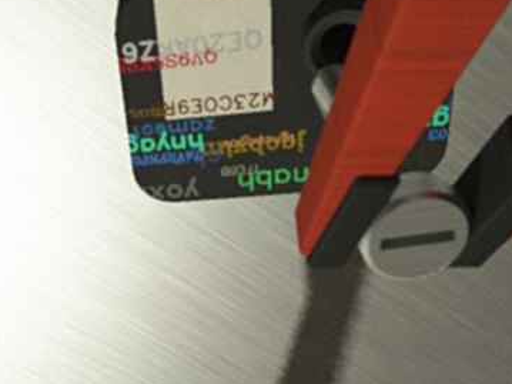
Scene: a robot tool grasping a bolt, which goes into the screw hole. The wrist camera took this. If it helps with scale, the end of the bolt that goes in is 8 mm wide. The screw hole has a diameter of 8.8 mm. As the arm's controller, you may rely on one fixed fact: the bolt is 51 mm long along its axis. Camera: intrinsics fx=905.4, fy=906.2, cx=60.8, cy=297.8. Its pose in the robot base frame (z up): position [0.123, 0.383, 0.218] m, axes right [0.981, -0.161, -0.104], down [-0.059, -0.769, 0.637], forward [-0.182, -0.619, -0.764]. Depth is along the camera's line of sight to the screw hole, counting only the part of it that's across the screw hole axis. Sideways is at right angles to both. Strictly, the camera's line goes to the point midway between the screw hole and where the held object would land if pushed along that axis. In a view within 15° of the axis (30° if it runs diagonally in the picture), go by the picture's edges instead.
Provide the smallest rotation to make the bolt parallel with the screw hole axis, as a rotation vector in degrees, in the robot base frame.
[1, -6, 0]
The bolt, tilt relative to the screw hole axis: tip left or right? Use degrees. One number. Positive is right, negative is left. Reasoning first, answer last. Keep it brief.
Tip at (332, 83)
50 mm back along its center line: (415, 236)
If it were straight, that would be at (376, 243)
The difference has a component of 39.8 px right
At about 7.51 px/mm, that's 39.8 / 7.51 = 5.3 mm
Its tail end leans asin(5.3 / 50) = 6° that way, so its tip points left
=> -6
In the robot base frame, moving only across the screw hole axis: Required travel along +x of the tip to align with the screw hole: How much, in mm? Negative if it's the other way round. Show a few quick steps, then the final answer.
Move right ≈ 3.6 mm, along [0.96, 0.27, 0.00]
Move farther from the camera ≈ 0.6 mm, along [0.27, -0.96, 0.00]
x: 3.6 × 0.96 + 0.6 × 0.27 = 3.6 mm
=> 3.6
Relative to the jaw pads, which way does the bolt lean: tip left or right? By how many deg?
0°
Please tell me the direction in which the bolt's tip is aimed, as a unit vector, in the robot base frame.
[-0.11, -0.01, -0.99]
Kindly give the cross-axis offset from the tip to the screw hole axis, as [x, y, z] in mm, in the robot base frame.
[3.6, 0.4, 0.0]
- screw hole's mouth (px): (343, 48)
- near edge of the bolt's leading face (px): (327, 65)
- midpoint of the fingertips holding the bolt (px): (388, 237)
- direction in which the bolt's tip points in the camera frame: [0.00, -0.62, 0.79]
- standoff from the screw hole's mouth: 13.7 mm
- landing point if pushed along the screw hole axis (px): (324, 51)
